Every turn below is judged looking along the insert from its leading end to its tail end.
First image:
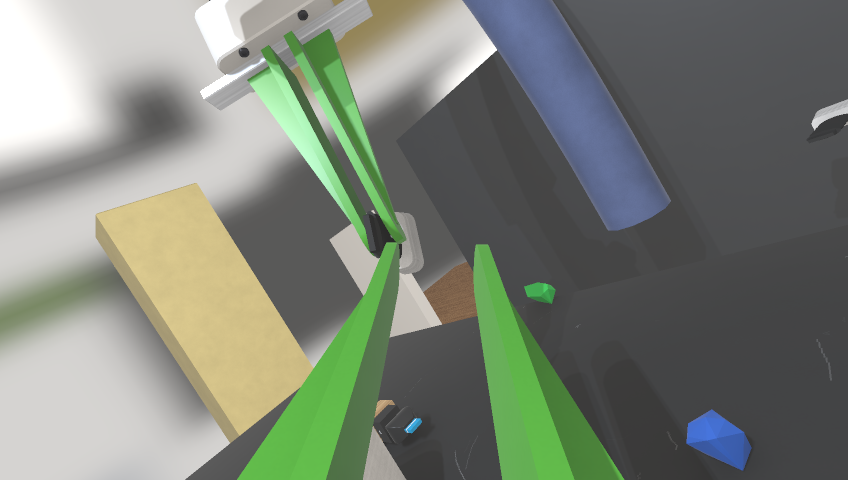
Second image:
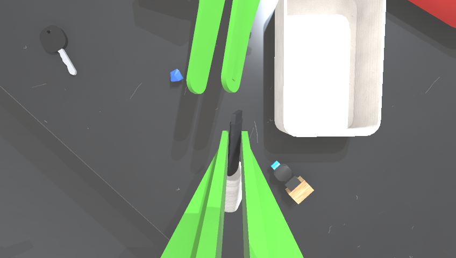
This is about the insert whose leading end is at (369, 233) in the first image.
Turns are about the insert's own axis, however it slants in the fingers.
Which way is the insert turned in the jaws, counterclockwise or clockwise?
clockwise
